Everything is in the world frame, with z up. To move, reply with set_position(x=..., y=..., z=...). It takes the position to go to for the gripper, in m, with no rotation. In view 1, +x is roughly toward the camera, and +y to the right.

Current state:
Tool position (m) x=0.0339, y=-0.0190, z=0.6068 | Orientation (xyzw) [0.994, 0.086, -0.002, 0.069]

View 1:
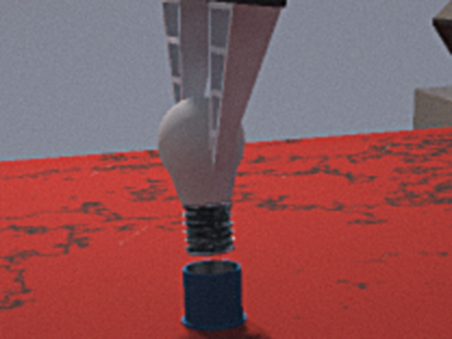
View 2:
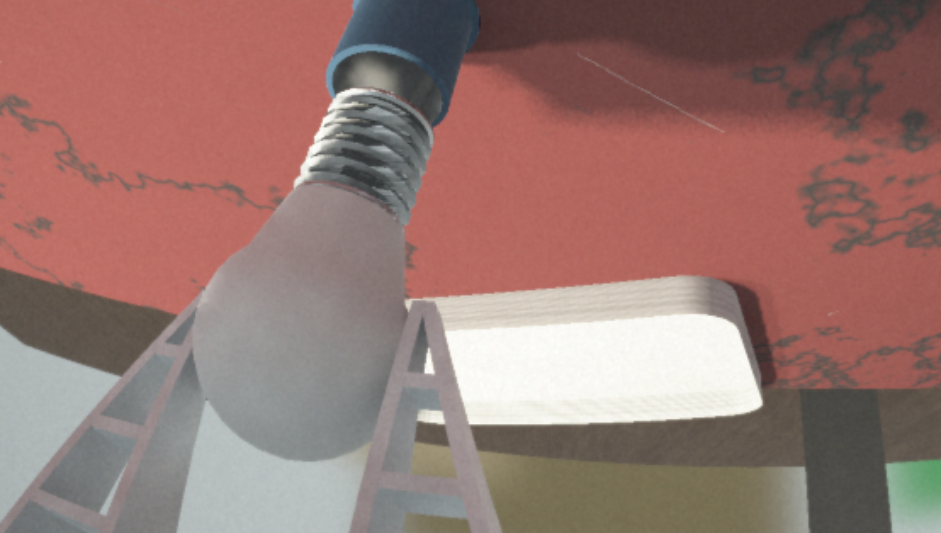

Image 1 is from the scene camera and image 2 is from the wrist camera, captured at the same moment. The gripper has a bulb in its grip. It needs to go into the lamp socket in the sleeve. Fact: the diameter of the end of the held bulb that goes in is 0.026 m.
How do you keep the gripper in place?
set_position(x=0.0339, y=-0.0190, z=0.6068)
